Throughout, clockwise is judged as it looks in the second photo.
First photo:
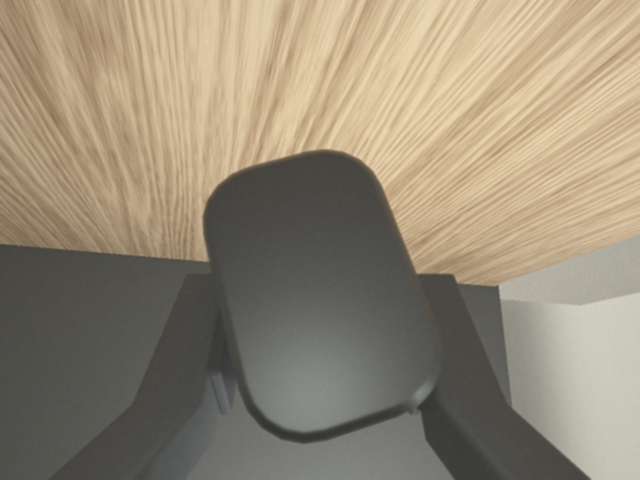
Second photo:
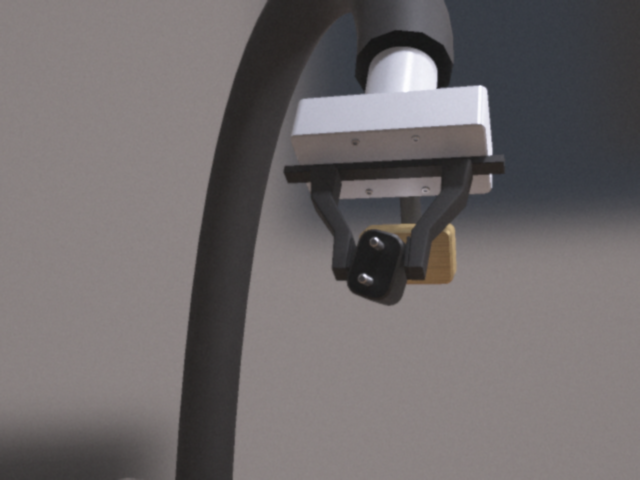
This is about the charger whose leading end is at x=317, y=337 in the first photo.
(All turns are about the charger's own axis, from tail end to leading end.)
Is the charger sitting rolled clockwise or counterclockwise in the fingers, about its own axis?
Clockwise
